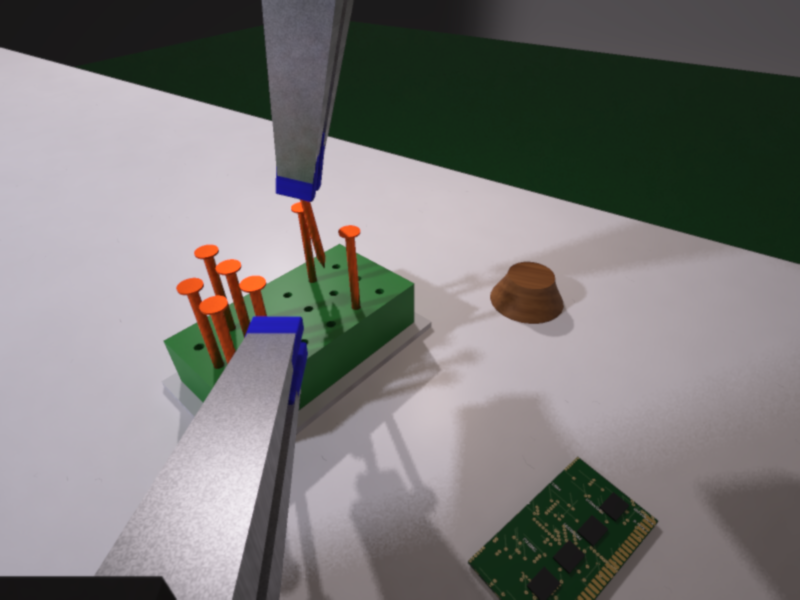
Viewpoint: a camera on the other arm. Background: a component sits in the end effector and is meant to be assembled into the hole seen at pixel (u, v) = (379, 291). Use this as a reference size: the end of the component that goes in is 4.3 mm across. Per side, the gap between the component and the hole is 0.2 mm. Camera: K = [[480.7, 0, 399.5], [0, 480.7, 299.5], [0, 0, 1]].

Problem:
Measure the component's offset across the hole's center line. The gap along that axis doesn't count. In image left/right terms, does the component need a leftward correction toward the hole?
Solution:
No
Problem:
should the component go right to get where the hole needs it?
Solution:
yes
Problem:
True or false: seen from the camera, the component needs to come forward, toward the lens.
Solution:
True
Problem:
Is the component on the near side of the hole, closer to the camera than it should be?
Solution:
No
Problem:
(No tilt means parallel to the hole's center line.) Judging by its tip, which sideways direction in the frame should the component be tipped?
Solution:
Left
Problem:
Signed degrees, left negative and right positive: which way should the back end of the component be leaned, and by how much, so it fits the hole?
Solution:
+6.9°
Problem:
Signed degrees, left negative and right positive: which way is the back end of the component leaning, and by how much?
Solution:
-6.9°
